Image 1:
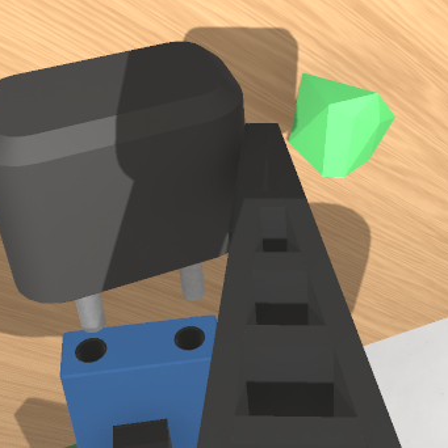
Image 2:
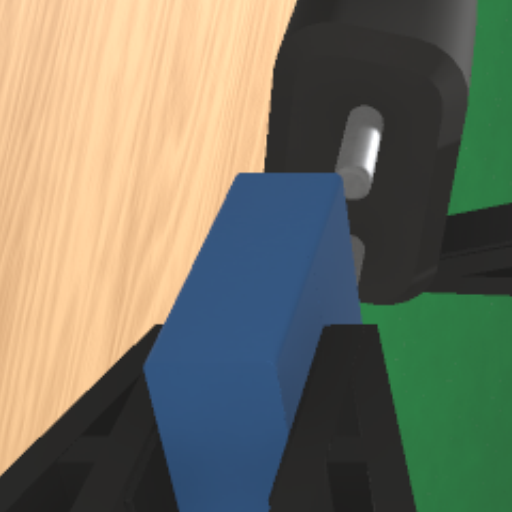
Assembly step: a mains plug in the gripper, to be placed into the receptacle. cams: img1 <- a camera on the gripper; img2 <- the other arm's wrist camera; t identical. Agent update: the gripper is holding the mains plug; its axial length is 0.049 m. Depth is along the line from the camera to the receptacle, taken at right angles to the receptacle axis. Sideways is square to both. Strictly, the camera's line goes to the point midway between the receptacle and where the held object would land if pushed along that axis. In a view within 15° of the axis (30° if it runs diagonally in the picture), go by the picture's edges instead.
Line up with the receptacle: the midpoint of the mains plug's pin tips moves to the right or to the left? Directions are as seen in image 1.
left
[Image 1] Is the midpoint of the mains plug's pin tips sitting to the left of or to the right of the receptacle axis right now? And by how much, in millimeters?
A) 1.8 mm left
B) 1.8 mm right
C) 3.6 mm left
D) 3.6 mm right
B
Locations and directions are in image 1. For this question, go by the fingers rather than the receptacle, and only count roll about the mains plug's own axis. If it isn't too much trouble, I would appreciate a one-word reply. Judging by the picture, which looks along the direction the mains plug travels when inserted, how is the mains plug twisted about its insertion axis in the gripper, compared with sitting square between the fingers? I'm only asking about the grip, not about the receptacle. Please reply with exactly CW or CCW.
CCW
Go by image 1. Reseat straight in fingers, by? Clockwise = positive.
+25°
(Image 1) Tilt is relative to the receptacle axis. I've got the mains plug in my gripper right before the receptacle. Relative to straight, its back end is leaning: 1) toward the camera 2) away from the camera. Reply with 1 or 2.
2
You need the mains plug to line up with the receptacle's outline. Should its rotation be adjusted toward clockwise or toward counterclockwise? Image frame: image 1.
It should be adjusted toward clockwise.
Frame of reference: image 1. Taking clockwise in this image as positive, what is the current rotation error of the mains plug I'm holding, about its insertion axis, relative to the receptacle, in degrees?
-13°
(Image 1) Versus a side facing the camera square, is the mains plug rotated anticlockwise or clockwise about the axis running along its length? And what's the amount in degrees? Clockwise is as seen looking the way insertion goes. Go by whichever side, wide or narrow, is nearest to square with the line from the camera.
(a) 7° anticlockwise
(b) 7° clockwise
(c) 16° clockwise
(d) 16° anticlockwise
a
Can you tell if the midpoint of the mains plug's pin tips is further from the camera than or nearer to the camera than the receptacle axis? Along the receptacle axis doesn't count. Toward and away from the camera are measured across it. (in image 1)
nearer
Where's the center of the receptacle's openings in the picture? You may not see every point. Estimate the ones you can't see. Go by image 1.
(140, 344)
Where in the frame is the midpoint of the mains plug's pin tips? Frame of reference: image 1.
(145, 309)
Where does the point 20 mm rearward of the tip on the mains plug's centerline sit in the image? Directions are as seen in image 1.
(130, 228)
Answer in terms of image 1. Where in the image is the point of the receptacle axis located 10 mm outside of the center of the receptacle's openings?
(135, 309)
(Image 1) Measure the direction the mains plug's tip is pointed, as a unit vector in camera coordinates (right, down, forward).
[0.02, 0.82, 0.57]
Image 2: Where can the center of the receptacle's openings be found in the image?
(308, 292)
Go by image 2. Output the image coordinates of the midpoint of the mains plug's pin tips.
(341, 253)
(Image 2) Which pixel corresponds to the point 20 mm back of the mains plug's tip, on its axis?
(360, 170)
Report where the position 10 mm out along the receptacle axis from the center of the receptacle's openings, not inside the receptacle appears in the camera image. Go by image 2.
(324, 246)
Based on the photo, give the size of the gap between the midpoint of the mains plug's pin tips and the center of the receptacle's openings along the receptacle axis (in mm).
11.4
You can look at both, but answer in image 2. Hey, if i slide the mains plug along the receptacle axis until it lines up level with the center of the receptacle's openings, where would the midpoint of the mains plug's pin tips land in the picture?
(324, 306)
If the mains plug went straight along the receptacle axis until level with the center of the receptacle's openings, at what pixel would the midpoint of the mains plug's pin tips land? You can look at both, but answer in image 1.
(150, 349)
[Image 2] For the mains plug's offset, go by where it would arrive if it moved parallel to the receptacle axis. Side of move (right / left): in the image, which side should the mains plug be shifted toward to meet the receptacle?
Left
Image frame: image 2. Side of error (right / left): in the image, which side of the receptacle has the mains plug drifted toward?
Right
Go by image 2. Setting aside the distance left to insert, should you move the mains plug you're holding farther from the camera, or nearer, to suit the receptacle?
Nearer
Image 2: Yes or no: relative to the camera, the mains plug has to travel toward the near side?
Yes
